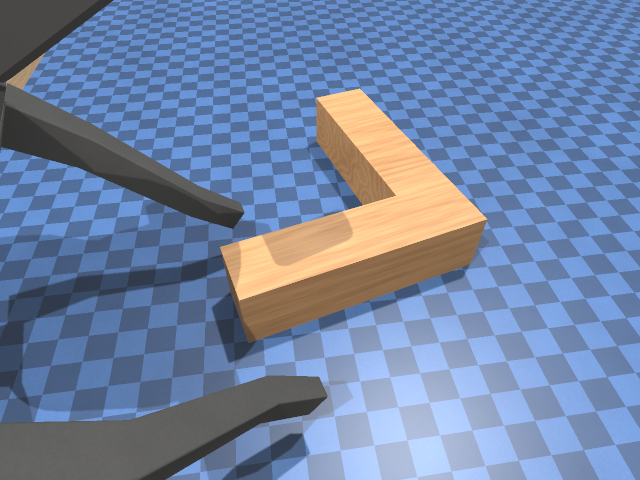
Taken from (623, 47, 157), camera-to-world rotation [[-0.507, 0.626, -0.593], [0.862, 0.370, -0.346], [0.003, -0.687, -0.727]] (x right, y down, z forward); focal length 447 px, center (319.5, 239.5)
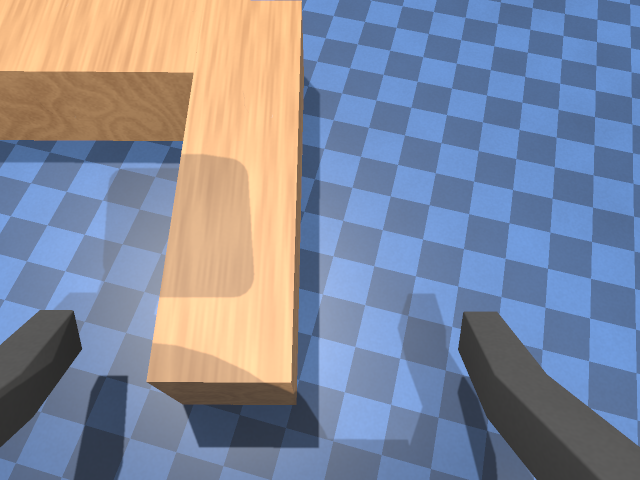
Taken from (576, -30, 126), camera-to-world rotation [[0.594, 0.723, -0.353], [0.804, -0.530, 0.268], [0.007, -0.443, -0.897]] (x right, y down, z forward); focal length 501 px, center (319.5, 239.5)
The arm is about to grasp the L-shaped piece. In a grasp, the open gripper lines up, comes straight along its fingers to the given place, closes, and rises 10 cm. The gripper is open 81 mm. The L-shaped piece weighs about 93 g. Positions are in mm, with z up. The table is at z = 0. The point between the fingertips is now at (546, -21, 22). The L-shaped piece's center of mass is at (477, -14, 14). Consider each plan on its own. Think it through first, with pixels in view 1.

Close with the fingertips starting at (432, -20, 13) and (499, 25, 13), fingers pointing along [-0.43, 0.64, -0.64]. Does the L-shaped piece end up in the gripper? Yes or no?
Open fingertips: (391, 154) and (424, 270)
Their height above the table: 13 mm
Way in: a finger hits the L-shaped piece at (343, 123).
Answer: No

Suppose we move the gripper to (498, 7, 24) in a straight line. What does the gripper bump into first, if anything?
Path of the gripper's tip: (268, 290) to (389, 233)
Height above the table: 22 mm to 24 mm
Nothing is in the way.
Answer: Nothing

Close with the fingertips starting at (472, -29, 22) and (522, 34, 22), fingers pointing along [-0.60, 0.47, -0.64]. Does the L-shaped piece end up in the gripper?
Open fingertips: (342, 177) and (430, 308)
Their height above the table: 22 mm
Way in: clear.
The fingers overlap it by 17 mm from their tips.
Width at the pads: 27 mm
Once gripped, the pads press on it head-on.
Weight: about 93 g
Center of mass: (364, 205)
The pads can hold that.
Answer: Yes

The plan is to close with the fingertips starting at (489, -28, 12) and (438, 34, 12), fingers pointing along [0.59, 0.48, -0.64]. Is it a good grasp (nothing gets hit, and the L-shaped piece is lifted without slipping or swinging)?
Open fingertips: (325, 212) and (488, 195)
Their height above the table: 12 mm
Way in: clear.
The fingers overlap it by 32 mm from their tips.
Width at the pads: 32 mm
Once gripped, the pads press on it head-on.
Weight: about 93 g
Center of mass: (364, 205)
The pads can hold that.
Answer: Yes.

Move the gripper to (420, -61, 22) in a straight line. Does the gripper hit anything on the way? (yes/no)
Path of the gripper's tip: (268, 290) to (336, 109)
Height above the table: 22 mm to 22 mm
After 45 mm, a finger hits the L-shaped piece at (344, 270).
Answer: yes

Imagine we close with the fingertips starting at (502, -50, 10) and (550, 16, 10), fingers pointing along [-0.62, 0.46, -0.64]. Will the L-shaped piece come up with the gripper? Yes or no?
Open fingertips: (274, 216) and (347, 359)
Their height above the table: 10 mm
Way in: clear.
The fingers overlap it by 35 mm from their tips.
Width at the pads: 26 mm
Once gripped, the pads press on it head-on.
Weight: about 93 g
Center of mass: (364, 205)
The pads can hold that.
Answer: Yes

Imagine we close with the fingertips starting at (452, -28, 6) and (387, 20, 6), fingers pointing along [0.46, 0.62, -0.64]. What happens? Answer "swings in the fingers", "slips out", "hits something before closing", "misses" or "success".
Open fingertips: (361, 180) and (486, 146)
Their height above the table: 6 mm
Way in: a finger hits the L-shaped piece at (328, 113).
Answer: hits something before closing

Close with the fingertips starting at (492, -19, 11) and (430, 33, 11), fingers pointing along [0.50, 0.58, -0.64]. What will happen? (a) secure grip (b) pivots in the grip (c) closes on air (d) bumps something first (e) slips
Open fingertips: (340, 225) and (490, 188)
Their height above the table: 11 mm
Way in: clear.
The fingers overlap it by 34 mm from their tips.
Width at the pads: 27 mm
Once gripped, the pads press on it head-on.
Weight: about 93 g
Center of mass: (364, 205)
The pads can hold that.
Answer: a
